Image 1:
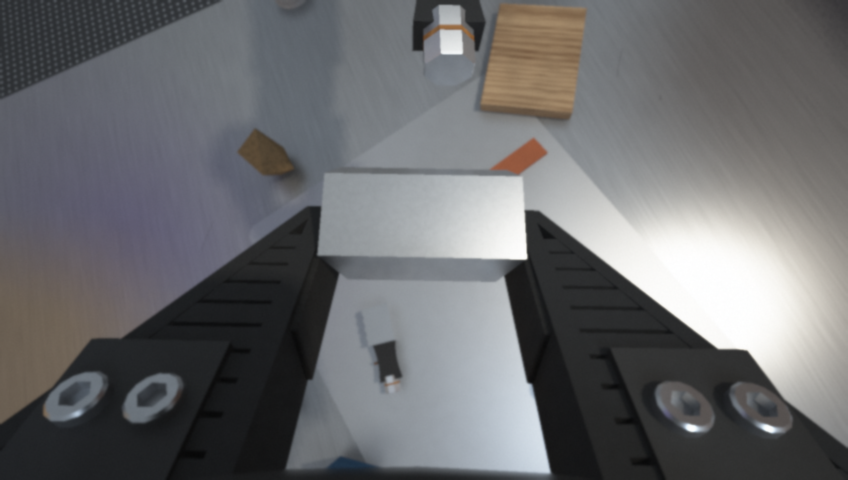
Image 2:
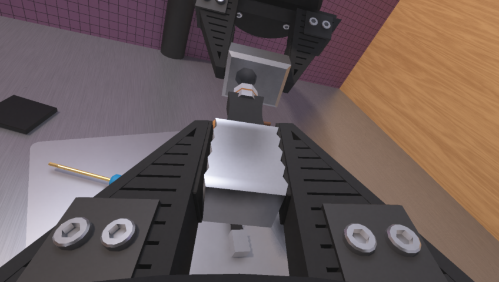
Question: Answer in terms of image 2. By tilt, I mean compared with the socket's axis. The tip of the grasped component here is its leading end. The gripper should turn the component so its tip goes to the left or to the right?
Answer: So the tip goes to the right.

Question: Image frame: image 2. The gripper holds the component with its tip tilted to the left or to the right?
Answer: The tip is tilted to the left.

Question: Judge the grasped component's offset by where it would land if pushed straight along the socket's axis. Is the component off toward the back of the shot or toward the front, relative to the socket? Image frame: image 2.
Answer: Toward the front

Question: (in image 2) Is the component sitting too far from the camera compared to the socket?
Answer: No
